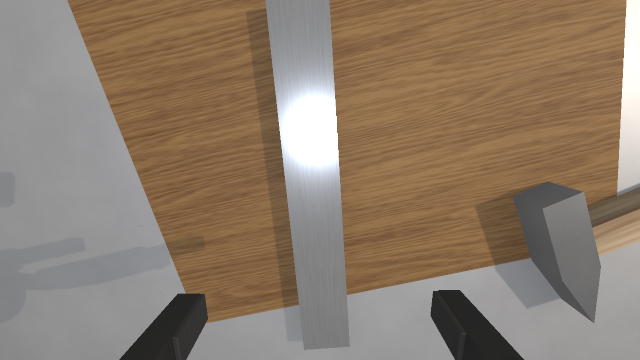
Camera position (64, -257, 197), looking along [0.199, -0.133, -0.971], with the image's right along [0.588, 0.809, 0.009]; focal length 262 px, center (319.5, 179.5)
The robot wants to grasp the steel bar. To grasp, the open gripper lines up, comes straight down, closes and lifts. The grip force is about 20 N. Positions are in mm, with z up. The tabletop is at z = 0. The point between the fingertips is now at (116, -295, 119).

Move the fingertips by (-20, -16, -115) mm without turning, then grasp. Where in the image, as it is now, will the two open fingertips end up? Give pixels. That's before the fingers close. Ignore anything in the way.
(234, 192) and (336, 191)

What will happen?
A finger hits the steel bar on the way in.

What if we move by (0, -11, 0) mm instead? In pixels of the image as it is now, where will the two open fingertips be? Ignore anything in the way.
(183, 321) and (404, 318)

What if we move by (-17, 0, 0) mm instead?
(173, 271) and (406, 268)
